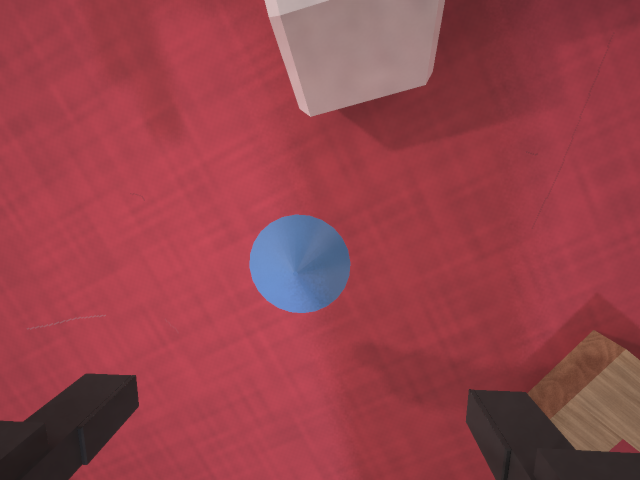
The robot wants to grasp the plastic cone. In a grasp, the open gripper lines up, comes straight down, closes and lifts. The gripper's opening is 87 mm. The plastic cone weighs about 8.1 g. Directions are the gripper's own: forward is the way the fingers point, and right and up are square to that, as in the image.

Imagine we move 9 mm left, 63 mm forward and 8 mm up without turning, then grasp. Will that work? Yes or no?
No

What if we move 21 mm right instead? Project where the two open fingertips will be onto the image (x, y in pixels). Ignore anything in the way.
[213, 393] and [550, 408]

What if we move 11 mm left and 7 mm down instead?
[100, 411] and [419, 427]
